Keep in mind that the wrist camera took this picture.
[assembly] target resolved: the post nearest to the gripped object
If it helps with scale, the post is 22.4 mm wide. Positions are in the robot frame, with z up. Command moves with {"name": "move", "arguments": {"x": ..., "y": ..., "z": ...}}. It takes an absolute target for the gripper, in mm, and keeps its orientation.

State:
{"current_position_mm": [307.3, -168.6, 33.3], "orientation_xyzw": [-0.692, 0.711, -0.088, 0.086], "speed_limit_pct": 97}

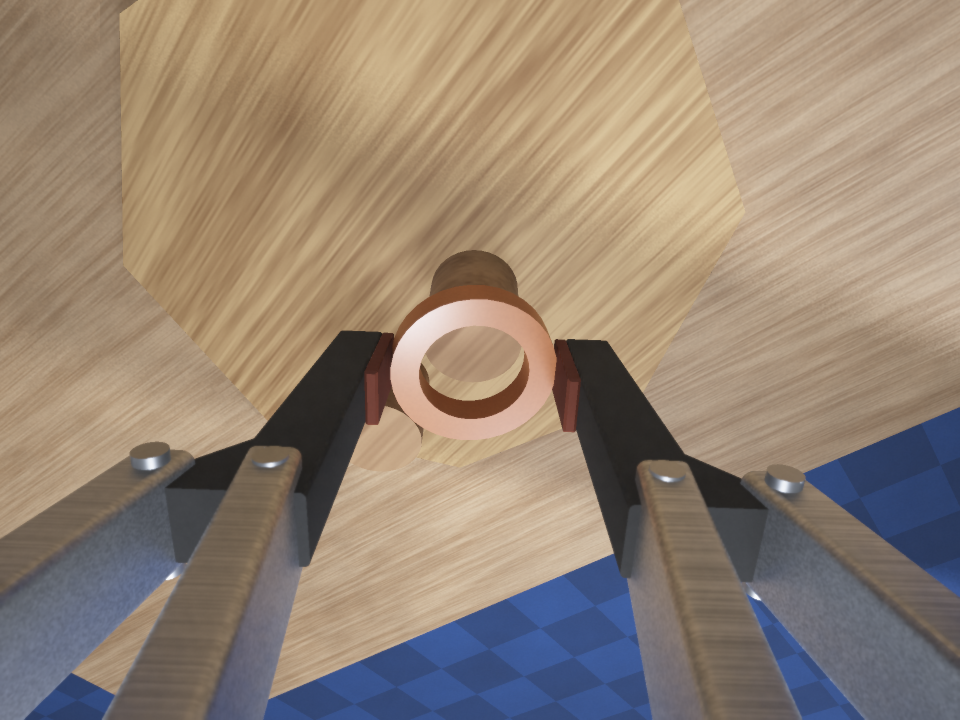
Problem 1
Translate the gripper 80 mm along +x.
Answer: {"name": "move", "arguments": {"x": 387.3, "y": -168.6, "z": 33.3}}
